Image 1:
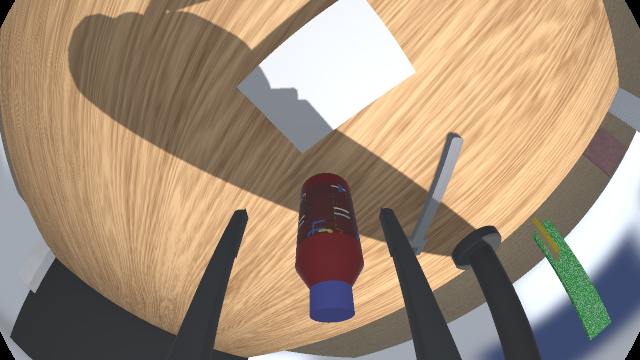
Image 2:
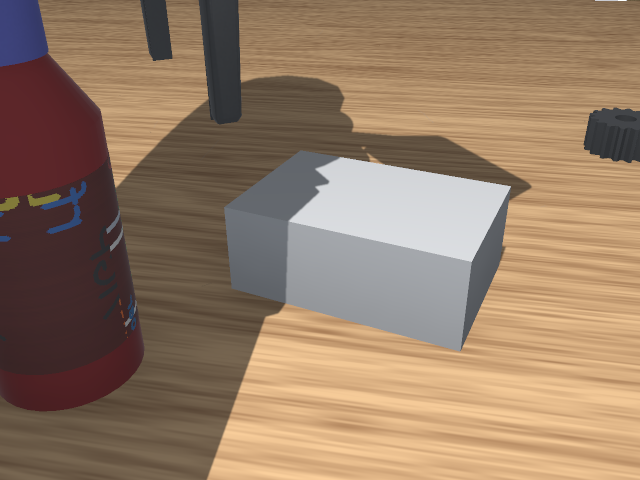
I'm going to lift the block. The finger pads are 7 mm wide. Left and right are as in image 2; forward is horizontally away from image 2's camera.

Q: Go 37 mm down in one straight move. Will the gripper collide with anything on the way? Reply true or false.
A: false
